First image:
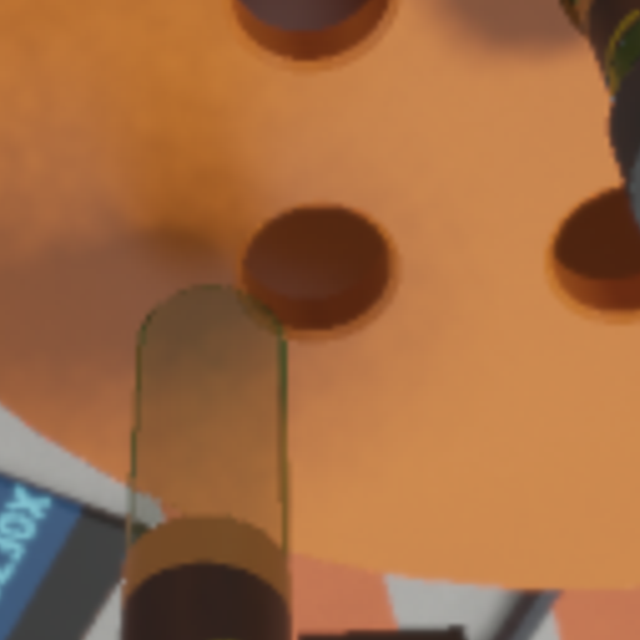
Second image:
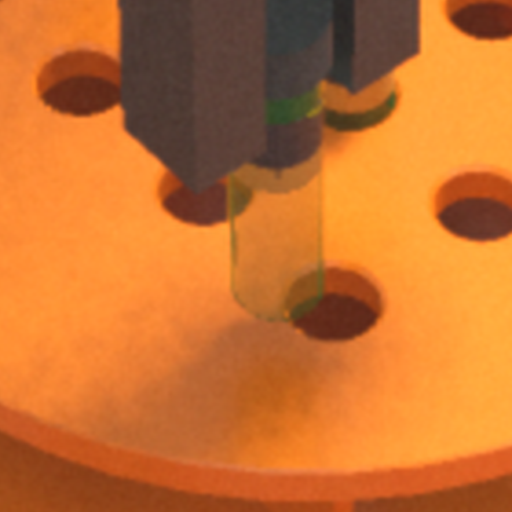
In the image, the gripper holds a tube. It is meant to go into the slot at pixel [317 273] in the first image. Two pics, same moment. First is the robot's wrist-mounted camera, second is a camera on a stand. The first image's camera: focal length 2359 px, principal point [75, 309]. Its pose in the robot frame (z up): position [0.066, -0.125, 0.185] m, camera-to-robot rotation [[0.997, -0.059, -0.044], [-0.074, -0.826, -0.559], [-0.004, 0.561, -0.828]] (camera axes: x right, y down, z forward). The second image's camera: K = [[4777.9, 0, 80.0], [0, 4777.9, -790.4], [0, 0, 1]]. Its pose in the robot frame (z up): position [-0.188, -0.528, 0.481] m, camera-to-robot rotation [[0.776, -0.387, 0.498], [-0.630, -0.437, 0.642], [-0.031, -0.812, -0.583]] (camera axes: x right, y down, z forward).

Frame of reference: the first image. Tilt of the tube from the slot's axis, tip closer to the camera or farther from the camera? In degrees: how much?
Closer, 4°

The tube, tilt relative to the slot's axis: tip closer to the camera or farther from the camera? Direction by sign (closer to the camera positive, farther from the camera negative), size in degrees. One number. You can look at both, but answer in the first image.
4

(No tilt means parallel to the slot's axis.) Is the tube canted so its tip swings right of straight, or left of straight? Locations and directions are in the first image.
Right

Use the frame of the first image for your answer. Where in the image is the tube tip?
[212, 338]

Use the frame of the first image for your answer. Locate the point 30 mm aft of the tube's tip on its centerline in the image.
[206, 623]

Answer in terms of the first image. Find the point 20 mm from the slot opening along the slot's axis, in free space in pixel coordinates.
[339, 426]

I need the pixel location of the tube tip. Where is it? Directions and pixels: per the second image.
[277, 287]

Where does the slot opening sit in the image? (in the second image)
[333, 300]

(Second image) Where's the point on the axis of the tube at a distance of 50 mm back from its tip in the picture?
[274, 20]

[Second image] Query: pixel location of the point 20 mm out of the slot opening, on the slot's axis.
[333, 187]

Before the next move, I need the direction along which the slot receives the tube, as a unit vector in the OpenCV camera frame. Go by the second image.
[0.03, 0.81, 0.58]

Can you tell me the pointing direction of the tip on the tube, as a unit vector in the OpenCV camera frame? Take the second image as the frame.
[0.04, 0.76, 0.65]

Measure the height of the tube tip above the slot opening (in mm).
8.5 mm

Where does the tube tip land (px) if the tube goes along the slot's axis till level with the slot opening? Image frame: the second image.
[278, 334]

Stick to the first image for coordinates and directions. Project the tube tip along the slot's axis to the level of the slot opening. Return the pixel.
[207, 276]

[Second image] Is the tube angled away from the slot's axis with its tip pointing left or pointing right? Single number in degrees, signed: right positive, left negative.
0
